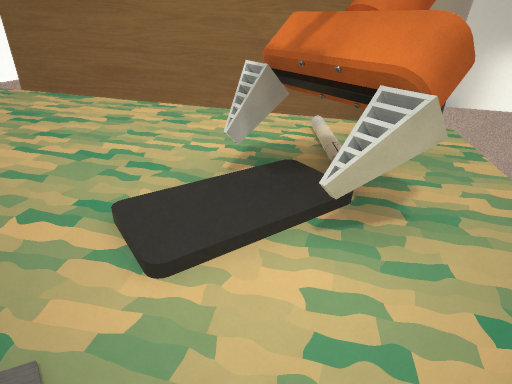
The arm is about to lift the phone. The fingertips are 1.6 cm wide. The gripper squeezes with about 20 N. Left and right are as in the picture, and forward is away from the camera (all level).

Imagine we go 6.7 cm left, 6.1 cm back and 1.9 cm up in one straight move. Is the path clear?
Yes.
